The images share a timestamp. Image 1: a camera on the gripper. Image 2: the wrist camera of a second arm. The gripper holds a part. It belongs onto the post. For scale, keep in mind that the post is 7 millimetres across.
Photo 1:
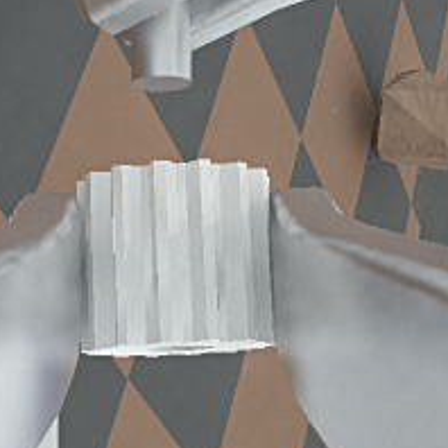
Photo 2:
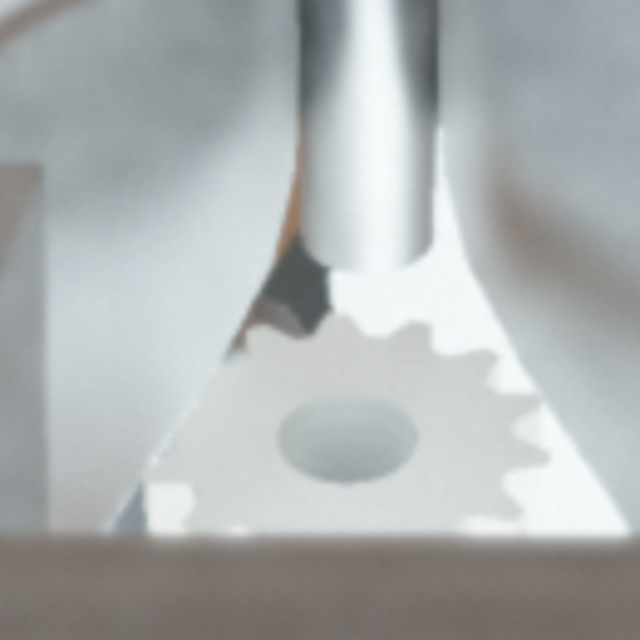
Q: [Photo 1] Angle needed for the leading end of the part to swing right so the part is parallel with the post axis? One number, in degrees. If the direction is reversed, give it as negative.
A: 1
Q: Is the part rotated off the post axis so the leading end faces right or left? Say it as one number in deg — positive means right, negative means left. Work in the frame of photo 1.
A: -1
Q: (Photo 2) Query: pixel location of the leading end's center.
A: (347,437)
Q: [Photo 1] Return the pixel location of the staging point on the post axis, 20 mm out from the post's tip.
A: (164,255)
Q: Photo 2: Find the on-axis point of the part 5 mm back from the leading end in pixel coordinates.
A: (348,513)
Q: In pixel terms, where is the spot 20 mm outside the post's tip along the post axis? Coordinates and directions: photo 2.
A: (368,536)
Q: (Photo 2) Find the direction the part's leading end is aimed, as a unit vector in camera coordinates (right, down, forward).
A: [-0.01, -0.92, -0.38]
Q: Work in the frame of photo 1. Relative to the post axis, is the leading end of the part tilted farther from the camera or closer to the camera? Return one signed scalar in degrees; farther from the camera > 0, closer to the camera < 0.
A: 0
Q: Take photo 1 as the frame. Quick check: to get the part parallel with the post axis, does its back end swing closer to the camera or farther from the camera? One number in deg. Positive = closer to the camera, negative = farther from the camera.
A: 0
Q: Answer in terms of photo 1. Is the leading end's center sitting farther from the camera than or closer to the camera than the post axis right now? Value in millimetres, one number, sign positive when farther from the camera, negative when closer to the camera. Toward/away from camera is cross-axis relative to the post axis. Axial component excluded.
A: -2
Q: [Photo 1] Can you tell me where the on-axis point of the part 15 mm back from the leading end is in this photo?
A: (178,313)
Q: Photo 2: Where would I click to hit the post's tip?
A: (368,233)
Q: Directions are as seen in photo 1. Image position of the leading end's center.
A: (173,179)
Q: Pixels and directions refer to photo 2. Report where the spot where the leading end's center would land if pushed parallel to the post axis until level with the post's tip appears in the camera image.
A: (346,253)
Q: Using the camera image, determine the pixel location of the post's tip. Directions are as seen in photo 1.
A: (161,83)
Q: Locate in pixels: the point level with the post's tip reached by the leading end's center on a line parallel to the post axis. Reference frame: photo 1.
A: (171,79)
